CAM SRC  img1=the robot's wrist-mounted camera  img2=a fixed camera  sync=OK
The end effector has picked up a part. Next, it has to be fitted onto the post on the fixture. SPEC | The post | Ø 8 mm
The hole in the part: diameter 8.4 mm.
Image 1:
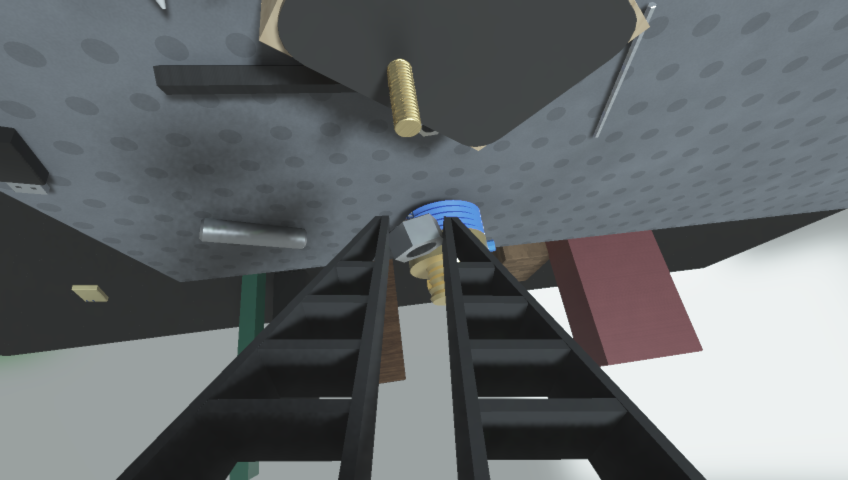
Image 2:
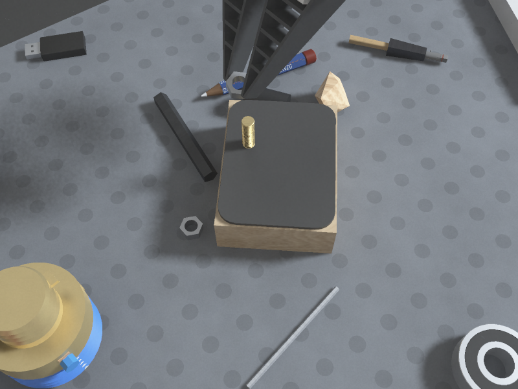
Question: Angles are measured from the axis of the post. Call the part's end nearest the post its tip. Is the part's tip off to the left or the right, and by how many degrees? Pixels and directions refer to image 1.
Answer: The left, 15°

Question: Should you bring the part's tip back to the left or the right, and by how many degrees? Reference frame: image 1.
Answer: The right, 15°

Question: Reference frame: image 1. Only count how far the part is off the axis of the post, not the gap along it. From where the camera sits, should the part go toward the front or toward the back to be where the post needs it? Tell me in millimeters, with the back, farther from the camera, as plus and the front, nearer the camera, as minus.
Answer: -3.1 mm

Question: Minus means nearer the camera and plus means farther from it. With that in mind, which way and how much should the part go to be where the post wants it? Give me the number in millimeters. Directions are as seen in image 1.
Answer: -3.1 mm

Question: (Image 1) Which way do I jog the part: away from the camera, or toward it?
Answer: toward

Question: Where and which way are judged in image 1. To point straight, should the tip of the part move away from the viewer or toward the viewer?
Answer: away

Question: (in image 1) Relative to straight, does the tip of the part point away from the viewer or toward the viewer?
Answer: toward

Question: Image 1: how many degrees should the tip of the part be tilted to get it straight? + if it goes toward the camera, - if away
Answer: -7°

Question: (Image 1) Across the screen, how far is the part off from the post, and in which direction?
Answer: 3.1 mm to the left

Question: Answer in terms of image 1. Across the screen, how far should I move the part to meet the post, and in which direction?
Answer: 3.1 mm to the right

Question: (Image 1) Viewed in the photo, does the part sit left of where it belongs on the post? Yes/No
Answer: Yes
